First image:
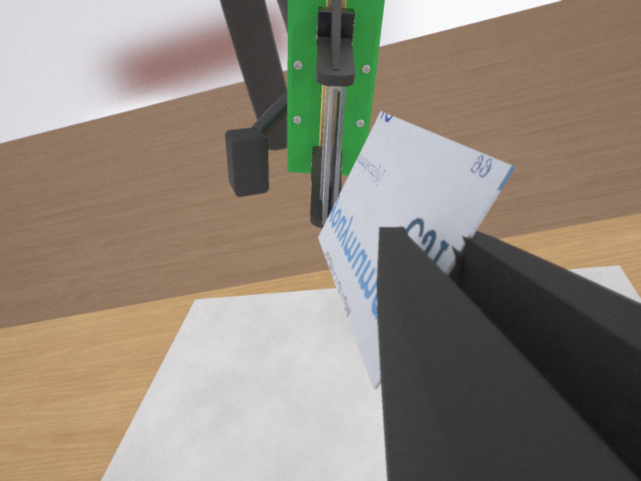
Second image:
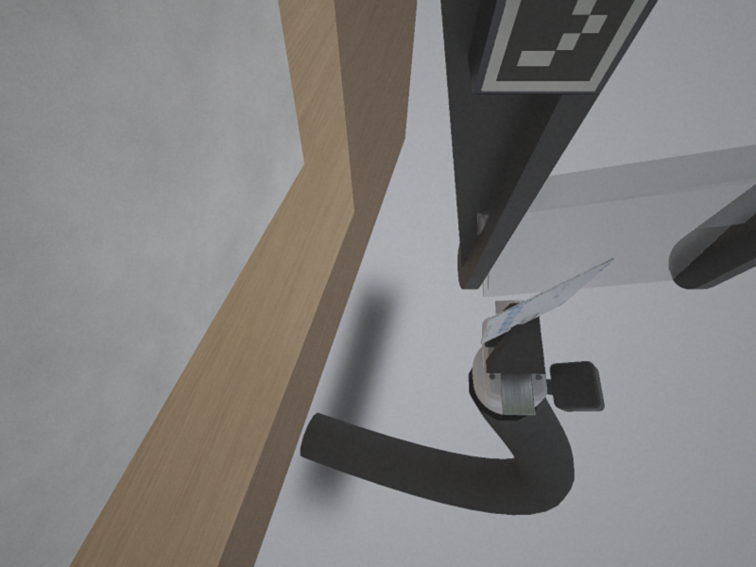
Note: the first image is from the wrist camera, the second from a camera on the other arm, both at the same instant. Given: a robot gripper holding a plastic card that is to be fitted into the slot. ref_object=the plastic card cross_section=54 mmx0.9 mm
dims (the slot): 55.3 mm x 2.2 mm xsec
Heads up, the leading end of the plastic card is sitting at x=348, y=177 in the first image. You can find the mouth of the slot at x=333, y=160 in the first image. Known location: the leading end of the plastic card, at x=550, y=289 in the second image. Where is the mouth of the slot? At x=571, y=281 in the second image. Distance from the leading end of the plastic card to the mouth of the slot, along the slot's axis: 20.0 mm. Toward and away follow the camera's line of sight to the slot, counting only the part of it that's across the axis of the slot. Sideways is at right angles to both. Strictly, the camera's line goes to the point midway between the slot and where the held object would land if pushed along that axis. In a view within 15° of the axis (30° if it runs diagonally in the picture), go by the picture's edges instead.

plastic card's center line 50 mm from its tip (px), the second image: x=530, y=313

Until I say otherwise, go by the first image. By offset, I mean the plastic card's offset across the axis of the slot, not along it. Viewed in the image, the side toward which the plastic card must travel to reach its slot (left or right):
Left

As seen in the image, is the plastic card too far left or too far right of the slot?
Too far right
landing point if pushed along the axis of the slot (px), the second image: x=559, y=267

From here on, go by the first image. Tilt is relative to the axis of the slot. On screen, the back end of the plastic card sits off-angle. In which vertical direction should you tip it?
Up
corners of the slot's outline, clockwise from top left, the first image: x=335, y=92, x=340, y=92, x=331, y=221, x=327, y=220
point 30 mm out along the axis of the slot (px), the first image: x=335, y=176

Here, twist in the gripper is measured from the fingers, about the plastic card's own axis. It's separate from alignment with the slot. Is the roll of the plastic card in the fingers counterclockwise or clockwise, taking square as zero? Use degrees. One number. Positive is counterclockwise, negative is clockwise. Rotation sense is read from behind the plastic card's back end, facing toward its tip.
-26
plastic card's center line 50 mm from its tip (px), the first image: x=386, y=224

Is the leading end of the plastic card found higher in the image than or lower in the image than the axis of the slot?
lower

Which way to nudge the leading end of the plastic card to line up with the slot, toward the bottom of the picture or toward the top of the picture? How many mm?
up, 2.9 mm
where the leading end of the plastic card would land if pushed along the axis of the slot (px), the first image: x=346, y=167

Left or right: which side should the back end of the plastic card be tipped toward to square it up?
Left

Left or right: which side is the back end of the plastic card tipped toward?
Right
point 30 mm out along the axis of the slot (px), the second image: x=555, y=310

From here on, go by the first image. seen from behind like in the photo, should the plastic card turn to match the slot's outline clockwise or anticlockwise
anticlockwise

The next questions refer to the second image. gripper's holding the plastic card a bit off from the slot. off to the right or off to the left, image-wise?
to the left

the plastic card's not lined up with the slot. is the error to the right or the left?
to the left
